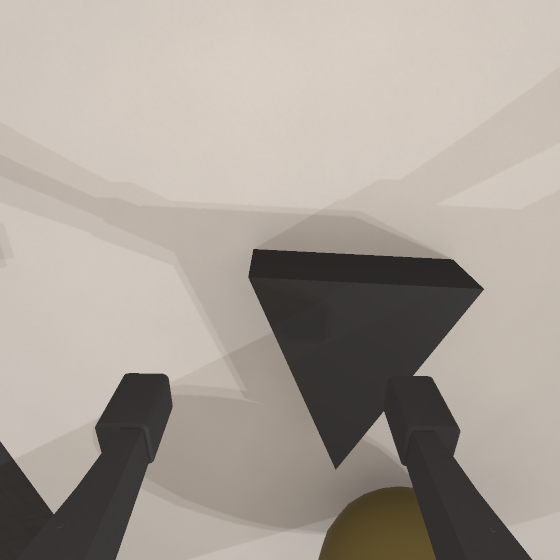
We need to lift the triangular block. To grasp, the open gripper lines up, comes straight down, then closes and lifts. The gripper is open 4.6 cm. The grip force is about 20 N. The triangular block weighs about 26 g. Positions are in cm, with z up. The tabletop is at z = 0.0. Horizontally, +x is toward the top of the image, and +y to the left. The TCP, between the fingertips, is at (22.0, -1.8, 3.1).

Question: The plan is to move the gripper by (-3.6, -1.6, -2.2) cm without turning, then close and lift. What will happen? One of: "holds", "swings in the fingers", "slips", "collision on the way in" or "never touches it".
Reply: holds
